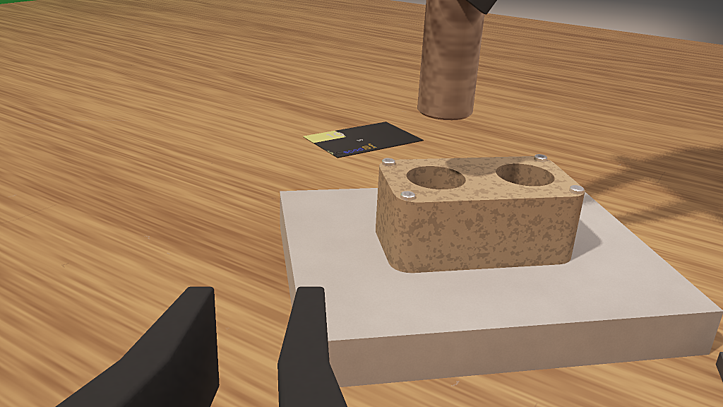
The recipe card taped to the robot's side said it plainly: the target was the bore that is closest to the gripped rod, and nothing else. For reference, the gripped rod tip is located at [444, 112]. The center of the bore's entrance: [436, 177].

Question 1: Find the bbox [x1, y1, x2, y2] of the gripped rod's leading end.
[419, 105, 469, 120]

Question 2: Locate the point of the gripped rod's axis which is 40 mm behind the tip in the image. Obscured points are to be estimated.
[453, 25]

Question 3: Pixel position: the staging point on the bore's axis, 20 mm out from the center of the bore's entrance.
[439, 138]

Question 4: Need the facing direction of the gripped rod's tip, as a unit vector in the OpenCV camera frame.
[-0.04, 0.90, 0.43]

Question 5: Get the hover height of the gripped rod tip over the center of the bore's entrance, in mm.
33.6 mm

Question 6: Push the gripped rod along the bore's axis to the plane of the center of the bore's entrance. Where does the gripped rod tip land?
[437, 178]

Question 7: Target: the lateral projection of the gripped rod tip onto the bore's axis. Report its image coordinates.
[442, 111]

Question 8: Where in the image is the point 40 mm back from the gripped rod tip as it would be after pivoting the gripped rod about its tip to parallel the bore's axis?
[453, 25]

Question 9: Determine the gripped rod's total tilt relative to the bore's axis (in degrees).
0.0°
